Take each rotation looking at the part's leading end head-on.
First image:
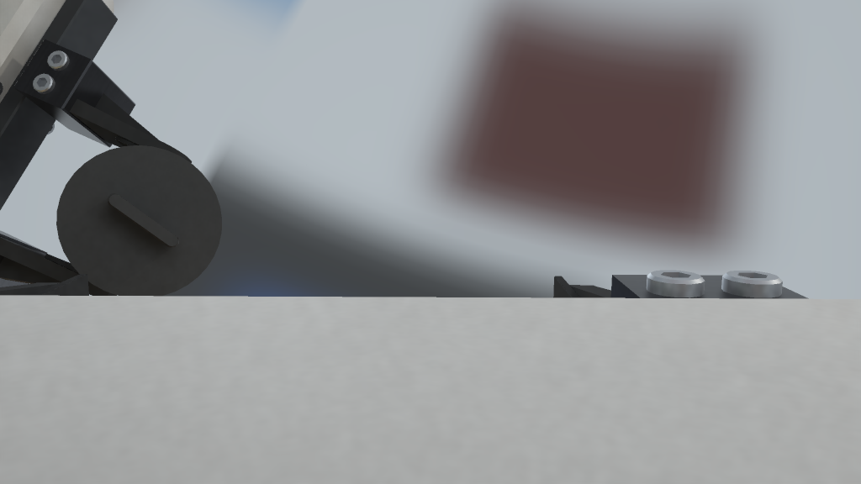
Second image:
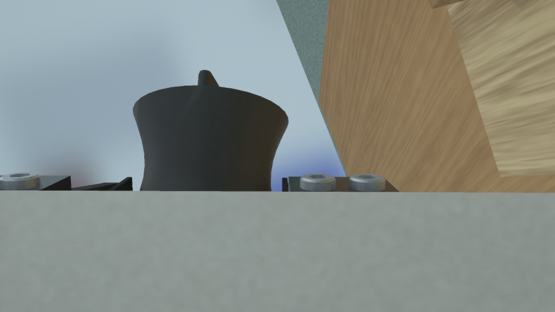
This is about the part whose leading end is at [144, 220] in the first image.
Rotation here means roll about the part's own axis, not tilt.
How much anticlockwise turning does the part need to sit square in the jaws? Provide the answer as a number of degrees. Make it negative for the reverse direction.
+9
